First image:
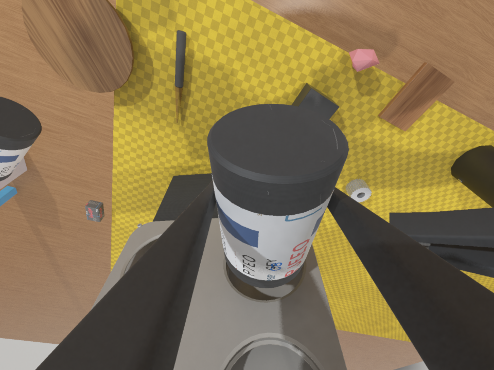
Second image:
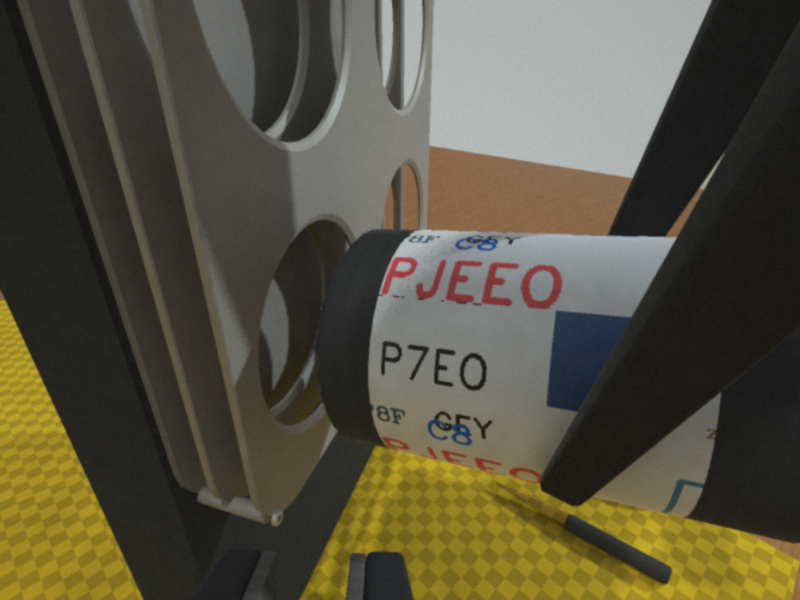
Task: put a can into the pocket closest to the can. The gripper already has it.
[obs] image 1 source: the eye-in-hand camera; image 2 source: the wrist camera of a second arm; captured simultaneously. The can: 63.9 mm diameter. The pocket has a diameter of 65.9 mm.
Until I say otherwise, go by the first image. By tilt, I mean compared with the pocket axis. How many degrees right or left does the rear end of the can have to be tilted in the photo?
5° left.

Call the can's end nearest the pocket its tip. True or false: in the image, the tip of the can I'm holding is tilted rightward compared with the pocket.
False

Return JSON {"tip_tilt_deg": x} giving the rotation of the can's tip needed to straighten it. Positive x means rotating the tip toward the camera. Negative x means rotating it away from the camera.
{"tip_tilt_deg": 6}
